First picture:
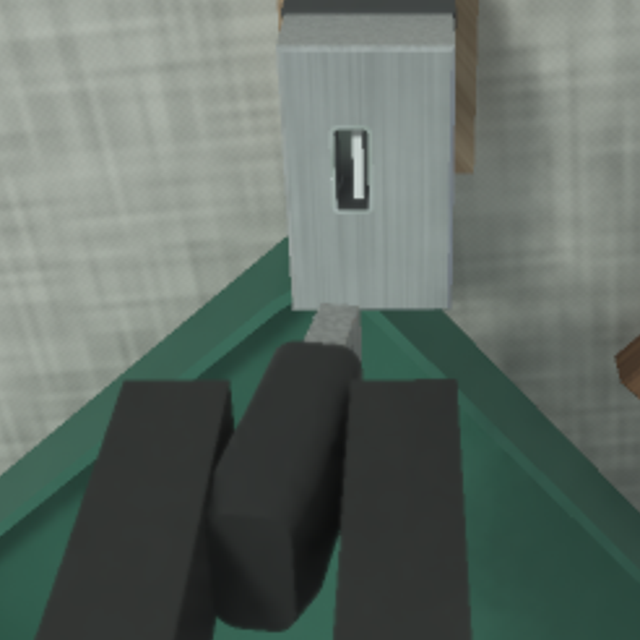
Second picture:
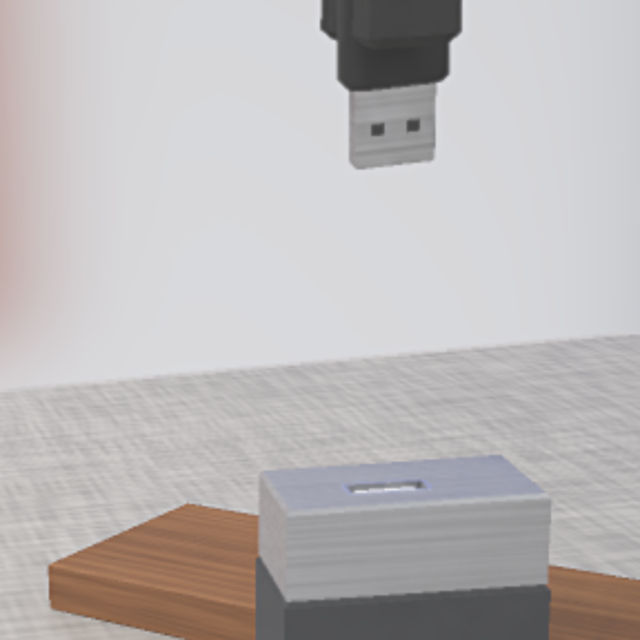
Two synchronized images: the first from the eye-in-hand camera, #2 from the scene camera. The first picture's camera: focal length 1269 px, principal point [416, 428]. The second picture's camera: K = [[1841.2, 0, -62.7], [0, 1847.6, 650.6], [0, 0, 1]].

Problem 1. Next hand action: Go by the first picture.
Swing the held USB connector's back end 9 degrees right, pivoting on its tip. Shift the held USB connector 0.8 mm left. Then slide it straight in.
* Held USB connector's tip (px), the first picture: [342, 351]
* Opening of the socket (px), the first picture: [351, 170]
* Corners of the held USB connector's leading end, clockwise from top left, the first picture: [320, 302], [360, 304], [363, 399], [324, 396]
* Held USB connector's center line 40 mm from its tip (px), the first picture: [252, 573]
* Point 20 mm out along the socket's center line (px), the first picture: [346, 231]
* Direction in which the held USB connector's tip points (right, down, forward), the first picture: [0.14, -0.52, 0.84]
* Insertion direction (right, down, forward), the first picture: [0.00, -0.57, 0.82]
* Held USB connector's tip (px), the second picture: [391, 161]
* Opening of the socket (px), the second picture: [386, 486]
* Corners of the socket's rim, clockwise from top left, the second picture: [344, 485], [420, 480], [428, 488], [351, 493]
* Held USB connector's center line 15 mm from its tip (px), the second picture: [392, 60]
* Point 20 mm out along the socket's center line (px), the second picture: [388, 363]
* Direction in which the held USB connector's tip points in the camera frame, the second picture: [0.11, 0.87, 0.49]
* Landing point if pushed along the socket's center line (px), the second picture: [384, 485]
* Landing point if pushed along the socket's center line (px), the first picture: [357, 170]
